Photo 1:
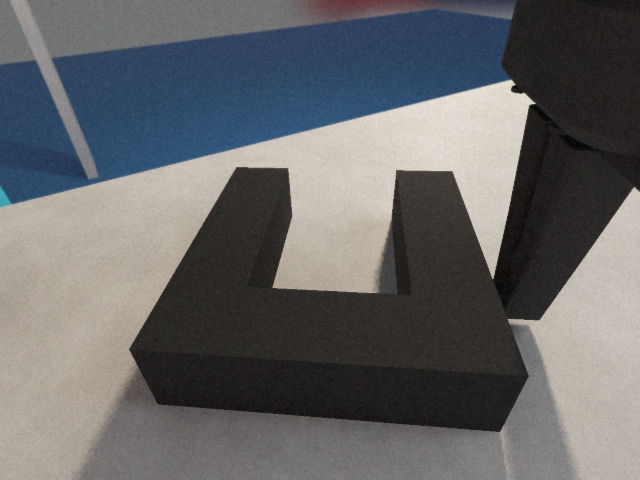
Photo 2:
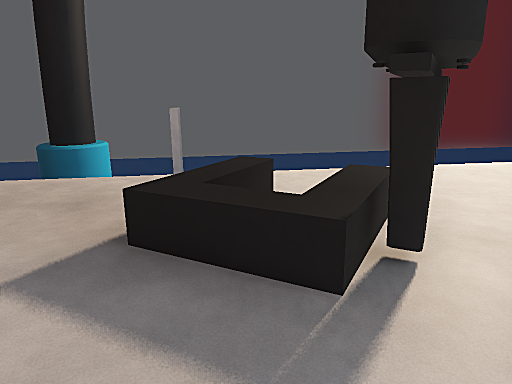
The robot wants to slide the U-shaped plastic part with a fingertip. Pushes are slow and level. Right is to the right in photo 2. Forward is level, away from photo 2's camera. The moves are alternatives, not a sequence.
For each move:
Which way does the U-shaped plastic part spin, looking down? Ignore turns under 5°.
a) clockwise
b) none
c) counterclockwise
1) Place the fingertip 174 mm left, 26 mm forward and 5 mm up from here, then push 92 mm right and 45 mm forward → a
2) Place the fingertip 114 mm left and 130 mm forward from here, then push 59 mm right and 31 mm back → a
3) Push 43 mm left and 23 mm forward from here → b
